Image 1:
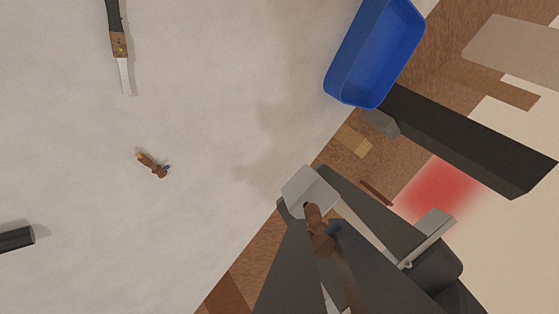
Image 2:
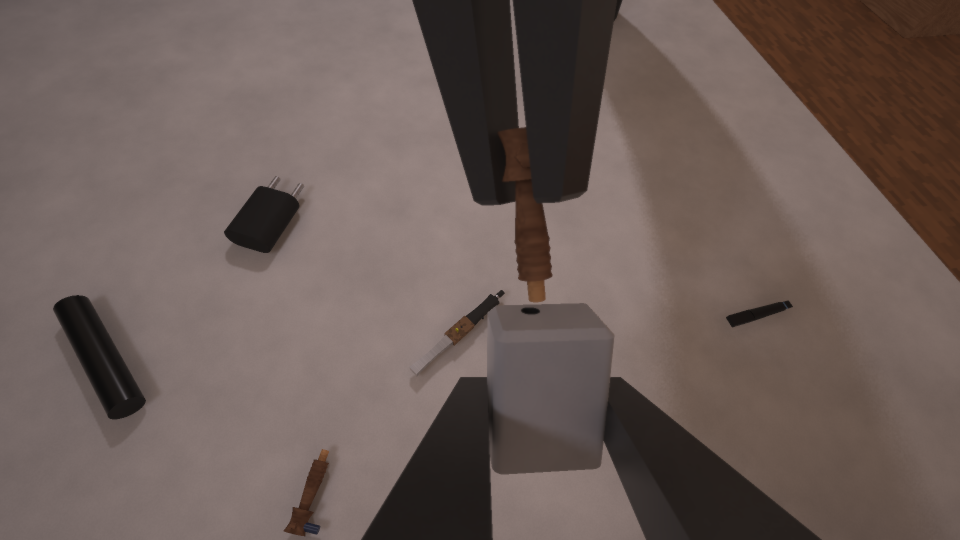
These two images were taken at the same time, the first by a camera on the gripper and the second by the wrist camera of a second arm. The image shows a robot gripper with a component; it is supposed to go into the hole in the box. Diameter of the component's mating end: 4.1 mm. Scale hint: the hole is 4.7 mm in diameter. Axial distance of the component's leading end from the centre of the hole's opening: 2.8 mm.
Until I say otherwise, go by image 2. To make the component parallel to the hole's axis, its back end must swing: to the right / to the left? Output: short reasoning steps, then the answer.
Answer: Tip at [537, 299]
30 mm back along its center line: [525, 172]
If it were straight, that would be at [543, 171]
The difference has a component of 17.3 px to the left
At about 4.55 px/mm, that's 17.3 / 4.55 = 3.8 mm
Its back end leans asin(3.8 / 30) = 7° that way, so its tip points to the right
Final answer: Right
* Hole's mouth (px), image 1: [307, 205]
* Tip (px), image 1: [310, 205]
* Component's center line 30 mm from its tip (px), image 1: [318, 234]
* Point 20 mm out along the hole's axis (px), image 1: [316, 221]
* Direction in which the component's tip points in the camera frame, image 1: [0.00, -0.23, 0.97]
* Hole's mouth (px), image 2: [530, 310]
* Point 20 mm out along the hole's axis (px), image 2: [533, 229]
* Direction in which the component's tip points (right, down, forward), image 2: [0.11, 0.97, 0.23]
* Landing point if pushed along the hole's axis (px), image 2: [536, 310]
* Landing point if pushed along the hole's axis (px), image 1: [309, 203]

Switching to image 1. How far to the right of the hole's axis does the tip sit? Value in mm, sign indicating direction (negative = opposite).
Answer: 1.1

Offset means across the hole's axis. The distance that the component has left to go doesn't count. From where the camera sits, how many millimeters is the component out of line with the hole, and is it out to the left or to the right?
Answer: 1.1 mm, to the right
